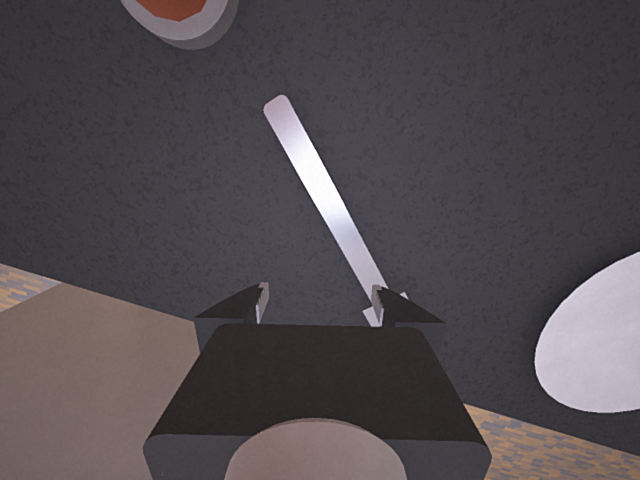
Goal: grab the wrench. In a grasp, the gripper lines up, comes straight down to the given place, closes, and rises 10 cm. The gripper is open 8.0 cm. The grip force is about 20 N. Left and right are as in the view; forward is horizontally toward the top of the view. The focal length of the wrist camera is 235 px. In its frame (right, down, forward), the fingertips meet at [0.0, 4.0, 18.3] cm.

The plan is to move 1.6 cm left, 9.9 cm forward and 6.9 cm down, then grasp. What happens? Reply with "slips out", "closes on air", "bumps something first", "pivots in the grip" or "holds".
pivots in the grip

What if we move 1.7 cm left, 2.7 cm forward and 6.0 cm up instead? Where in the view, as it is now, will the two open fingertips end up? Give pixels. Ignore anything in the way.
[205, 305] and [364, 309]

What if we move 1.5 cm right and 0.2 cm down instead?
[288, 289] and [390, 291]

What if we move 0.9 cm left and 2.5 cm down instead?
[264, 275] and [355, 277]

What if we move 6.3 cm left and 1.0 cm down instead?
[194, 283] and [291, 285]

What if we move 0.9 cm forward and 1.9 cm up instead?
[262, 292] and [377, 295]

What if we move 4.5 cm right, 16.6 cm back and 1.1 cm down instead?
[324, 421] and [400, 423]

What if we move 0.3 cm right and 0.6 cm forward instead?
[272, 283] and [376, 285]

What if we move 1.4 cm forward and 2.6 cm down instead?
[274, 260] and [366, 262]
